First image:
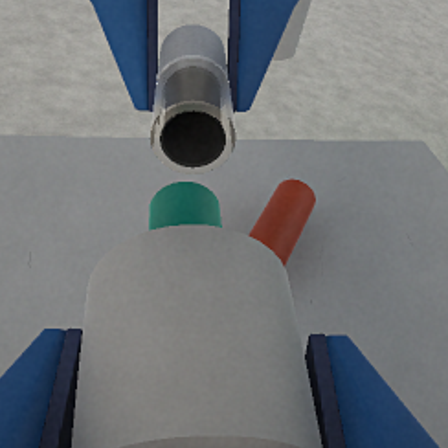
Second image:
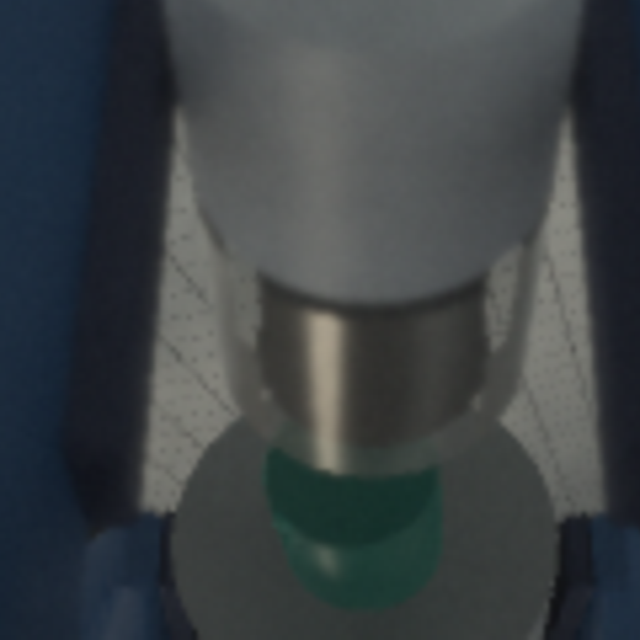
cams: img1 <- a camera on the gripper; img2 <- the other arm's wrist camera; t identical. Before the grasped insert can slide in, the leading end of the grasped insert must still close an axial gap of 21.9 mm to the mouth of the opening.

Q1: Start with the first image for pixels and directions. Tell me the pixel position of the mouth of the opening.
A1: (193, 139)
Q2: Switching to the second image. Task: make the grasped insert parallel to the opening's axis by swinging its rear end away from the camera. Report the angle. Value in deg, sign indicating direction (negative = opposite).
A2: -4
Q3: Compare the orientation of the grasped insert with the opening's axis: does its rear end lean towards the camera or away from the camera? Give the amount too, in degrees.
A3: away, 4°
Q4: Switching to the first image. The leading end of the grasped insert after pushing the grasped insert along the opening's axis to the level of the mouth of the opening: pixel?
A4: (185, 141)
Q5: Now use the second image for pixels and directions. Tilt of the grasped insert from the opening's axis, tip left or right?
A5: left
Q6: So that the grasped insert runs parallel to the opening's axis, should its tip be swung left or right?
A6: right
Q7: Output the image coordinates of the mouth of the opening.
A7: (373, 345)
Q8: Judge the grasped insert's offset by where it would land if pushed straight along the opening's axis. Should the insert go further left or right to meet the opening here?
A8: right
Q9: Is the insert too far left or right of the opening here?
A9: left
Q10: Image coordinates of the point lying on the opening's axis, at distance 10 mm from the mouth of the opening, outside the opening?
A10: (373, 410)
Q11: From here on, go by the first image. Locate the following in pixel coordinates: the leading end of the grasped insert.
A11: (184, 207)
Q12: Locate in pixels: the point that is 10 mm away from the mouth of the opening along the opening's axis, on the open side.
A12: (193, 167)
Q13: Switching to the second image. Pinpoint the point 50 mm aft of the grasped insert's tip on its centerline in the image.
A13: (379, 617)
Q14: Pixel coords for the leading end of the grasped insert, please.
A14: (350, 470)
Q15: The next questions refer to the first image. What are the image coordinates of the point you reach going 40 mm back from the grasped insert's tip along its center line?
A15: (194, 416)
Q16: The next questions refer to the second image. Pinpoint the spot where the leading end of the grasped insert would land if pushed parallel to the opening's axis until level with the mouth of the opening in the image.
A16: (346, 340)
